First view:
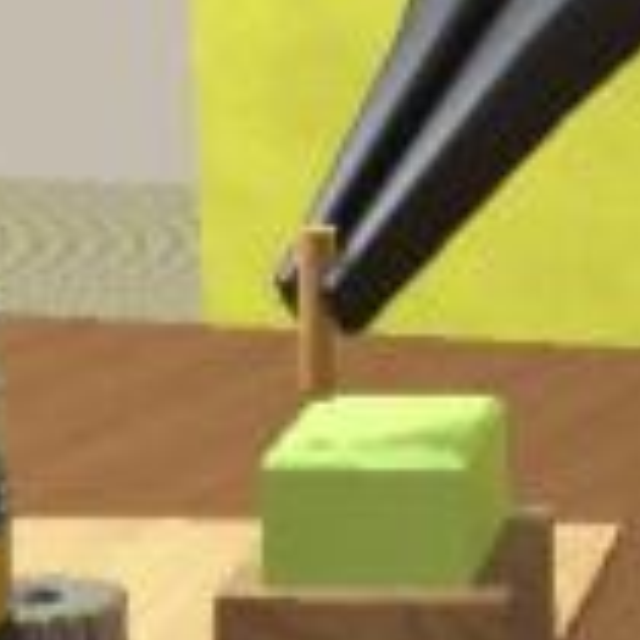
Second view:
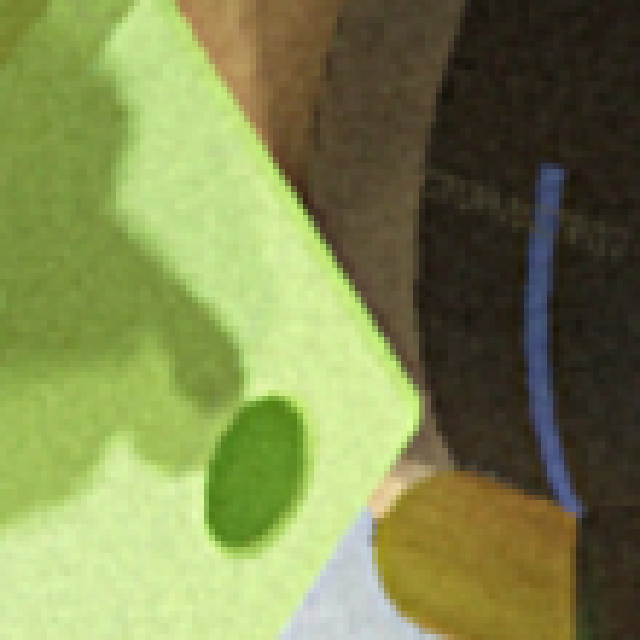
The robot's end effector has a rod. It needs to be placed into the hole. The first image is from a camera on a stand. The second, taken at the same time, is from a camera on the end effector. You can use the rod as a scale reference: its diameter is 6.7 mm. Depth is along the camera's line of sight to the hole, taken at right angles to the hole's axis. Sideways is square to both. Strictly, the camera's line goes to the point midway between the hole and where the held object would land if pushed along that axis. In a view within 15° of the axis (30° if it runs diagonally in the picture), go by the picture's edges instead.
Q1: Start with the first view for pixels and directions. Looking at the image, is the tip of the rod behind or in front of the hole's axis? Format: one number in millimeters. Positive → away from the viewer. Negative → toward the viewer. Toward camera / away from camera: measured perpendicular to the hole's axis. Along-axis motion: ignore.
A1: 0.0

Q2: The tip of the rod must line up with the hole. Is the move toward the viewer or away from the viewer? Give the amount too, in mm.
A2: 0.0 mm
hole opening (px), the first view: [323, 444]
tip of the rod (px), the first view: [322, 402]
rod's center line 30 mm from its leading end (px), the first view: [316, 229]
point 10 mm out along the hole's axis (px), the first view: [321, 387]
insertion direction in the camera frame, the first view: [0.03, 0.98, 0.17]
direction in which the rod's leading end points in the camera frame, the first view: [0.03, 0.98, 0.17]
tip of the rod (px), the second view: [392, 528]
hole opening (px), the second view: [261, 474]
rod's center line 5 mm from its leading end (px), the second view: [486, 567]
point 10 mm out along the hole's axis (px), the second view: [442, 549]
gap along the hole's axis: 7.3 mm
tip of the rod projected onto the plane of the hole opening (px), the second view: [261, 474]
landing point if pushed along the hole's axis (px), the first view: [323, 444]
